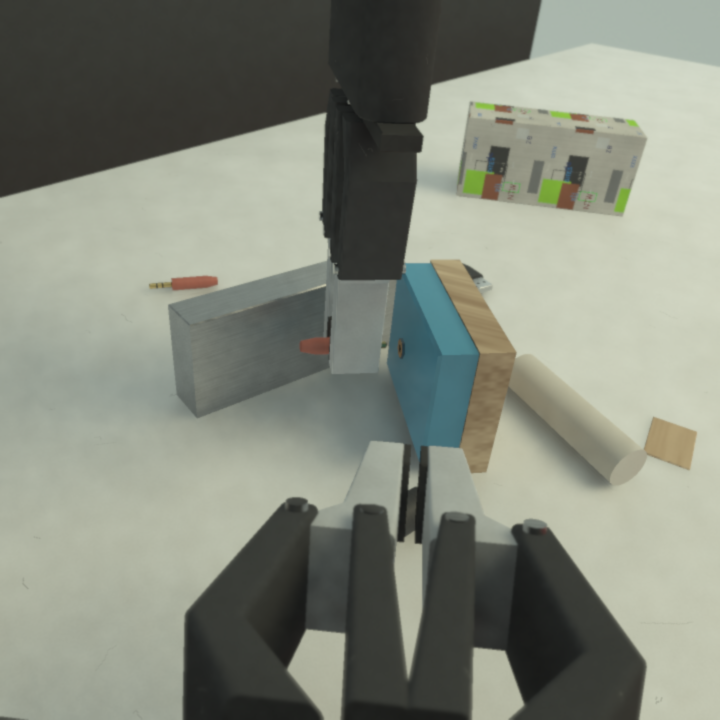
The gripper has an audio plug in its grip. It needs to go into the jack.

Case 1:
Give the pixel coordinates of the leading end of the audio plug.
(386, 344)
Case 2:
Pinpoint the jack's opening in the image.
(399, 348)
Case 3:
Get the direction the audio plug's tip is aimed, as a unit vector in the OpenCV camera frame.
[0.95, -0.02, 0.32]
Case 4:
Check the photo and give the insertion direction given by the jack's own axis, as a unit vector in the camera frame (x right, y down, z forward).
[0.98, -0.03, 0.17]
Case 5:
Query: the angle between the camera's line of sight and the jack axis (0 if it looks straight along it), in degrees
77°
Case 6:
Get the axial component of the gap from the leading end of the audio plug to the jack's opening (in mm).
7.6 mm
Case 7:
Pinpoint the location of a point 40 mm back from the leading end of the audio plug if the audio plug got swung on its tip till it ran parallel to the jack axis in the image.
(304, 346)
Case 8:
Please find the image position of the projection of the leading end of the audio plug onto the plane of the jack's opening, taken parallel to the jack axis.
(401, 344)
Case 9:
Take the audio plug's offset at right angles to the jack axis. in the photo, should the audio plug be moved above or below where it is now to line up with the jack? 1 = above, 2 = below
2
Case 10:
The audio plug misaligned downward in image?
No
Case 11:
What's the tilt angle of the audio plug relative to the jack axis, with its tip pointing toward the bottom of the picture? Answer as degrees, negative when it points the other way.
0
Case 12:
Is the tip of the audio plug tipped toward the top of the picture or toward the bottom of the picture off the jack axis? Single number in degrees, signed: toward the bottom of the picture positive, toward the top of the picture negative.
0
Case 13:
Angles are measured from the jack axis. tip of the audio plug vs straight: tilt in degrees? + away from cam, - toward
+9°
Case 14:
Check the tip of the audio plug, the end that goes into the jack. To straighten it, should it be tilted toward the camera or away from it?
Toward the camera
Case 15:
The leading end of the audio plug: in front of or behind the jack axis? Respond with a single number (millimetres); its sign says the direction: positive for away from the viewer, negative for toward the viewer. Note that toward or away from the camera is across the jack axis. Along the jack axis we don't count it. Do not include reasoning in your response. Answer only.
-2.9
